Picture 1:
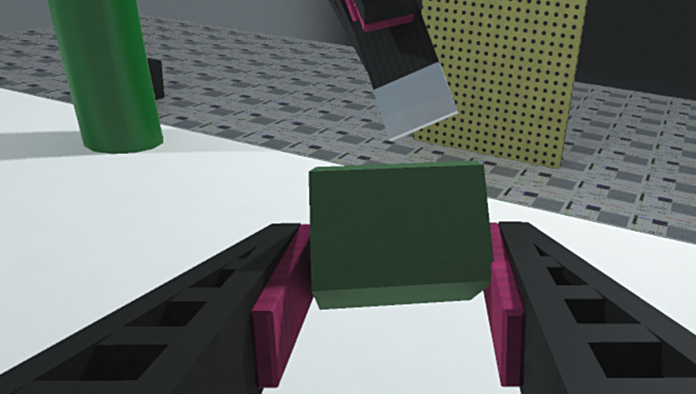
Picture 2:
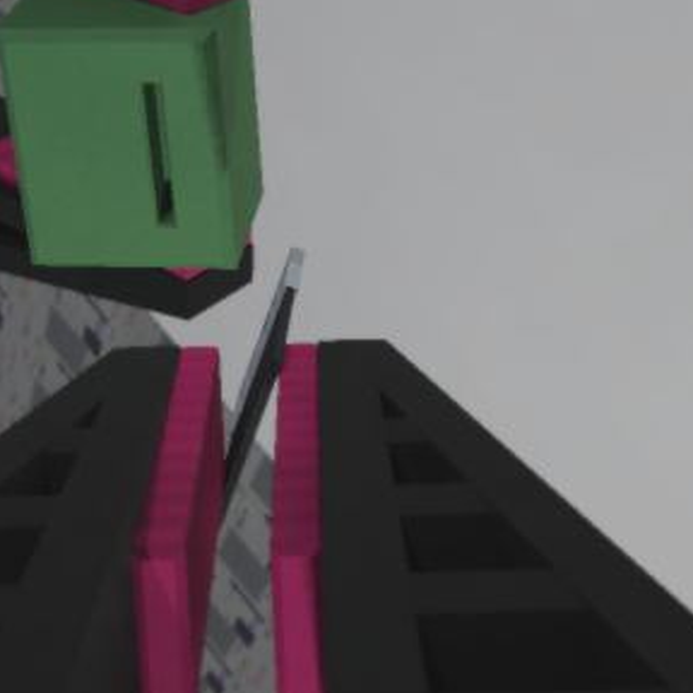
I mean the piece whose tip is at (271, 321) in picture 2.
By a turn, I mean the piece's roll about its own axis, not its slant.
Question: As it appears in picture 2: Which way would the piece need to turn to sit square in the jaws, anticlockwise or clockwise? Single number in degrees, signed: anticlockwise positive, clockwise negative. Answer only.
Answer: 21

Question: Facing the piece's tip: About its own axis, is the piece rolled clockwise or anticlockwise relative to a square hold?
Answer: Anticlockwise
